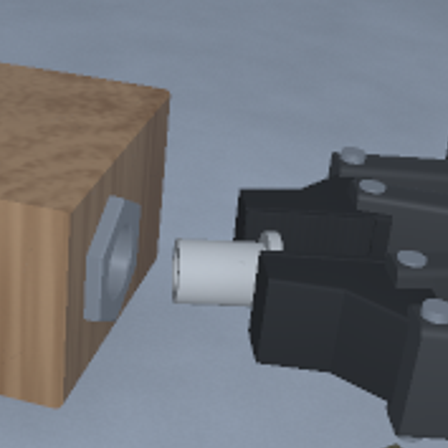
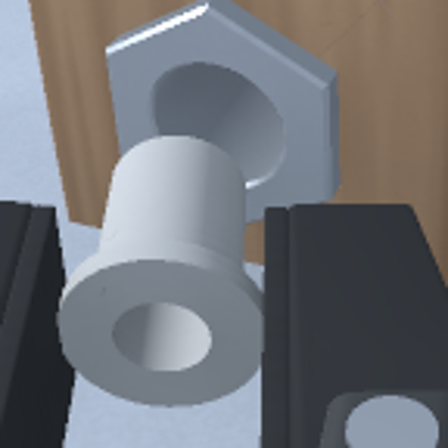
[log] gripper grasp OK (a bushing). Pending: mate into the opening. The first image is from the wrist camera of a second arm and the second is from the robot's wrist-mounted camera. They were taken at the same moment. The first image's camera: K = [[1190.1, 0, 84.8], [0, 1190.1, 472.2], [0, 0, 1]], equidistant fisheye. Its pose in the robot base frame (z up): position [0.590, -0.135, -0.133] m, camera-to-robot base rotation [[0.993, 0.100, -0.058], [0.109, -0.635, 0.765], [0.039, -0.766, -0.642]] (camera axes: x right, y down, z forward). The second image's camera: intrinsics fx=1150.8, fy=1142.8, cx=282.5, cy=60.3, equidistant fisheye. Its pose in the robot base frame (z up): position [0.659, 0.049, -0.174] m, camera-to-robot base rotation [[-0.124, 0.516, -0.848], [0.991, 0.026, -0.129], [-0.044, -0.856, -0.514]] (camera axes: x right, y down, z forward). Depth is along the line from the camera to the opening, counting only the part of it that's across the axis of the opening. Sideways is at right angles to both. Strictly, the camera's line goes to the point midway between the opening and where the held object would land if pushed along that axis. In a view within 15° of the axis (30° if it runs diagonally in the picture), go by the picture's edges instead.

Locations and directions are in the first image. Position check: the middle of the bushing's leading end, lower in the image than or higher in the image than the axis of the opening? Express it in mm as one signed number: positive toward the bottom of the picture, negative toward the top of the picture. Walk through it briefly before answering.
Tip at (175, 270), opening at (120, 261)
Gap along the axis ≈ 9.0 mm
Pushed straight in, it lands at (122, 259)
Its miss has a component of 2.8 px toward the top of the picture
Scale that way ≈ 6.19 px/mm
Offset = 2.8 / 6.19 = 0.5 mm
=> -0.5

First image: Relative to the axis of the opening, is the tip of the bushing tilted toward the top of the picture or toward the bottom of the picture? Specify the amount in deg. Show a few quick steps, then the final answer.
Tip at (175, 270)
10 mm back along its center line: (237, 273)
If it were straight, that would be at (236, 284)
The difference has a component of 10.7 px toward the top of the picture
At about 6.26 px/mm, that's 10.7 / 6.26 = 1.7 mm
Its rear end leans asin(1.7 / 10) = 10° that way, so its tip points toward the bottom of the picture
=> Down, 10 degrees

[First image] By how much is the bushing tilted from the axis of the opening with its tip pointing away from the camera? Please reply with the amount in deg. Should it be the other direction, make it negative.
-18
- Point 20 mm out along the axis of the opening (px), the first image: (241, 288)
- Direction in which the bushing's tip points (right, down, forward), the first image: [-1.00, -0.03, -0.04]
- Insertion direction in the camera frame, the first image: [-0.94, -0.25, 0.24]
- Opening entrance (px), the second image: (215, 127)
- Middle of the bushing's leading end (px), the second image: (178, 190)
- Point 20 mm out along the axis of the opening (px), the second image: (103, 278)
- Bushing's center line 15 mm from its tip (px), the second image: (163, 326)
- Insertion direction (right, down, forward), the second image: [0.35, -0.50, 0.79]
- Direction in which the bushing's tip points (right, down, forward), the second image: [0.00, -0.52, 0.85]
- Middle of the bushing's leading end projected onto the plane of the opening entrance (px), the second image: (224, 128)

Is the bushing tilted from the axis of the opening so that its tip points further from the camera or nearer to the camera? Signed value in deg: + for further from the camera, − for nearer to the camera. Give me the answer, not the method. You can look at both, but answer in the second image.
11

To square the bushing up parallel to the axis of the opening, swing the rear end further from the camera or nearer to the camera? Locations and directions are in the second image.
Further
